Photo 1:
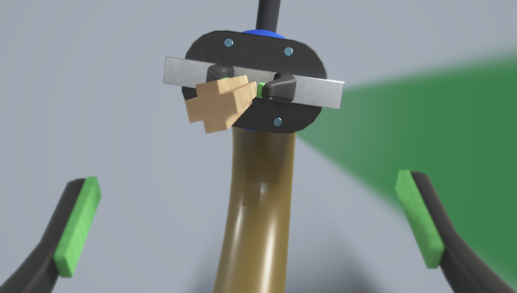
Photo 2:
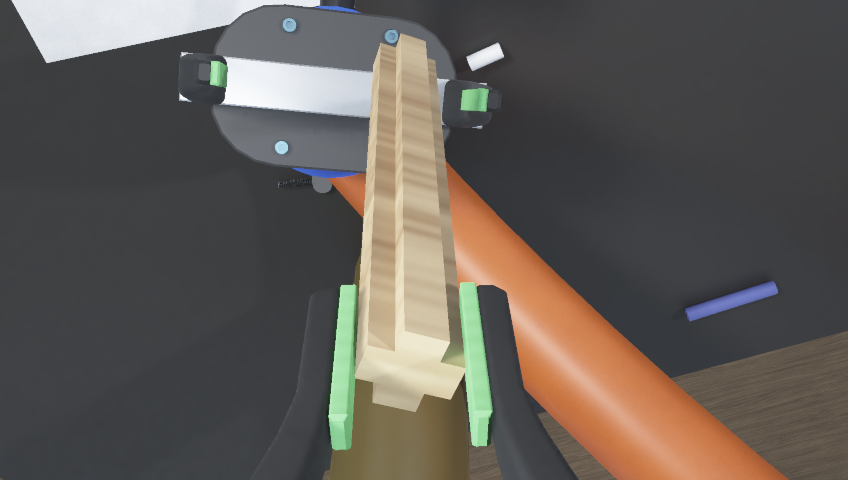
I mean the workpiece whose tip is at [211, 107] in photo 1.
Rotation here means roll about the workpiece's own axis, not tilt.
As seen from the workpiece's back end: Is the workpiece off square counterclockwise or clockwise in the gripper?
clockwise

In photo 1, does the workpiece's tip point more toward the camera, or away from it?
toward

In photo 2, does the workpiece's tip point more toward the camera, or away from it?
away

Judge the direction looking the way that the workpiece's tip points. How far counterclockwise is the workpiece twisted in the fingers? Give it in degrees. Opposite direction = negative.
-20
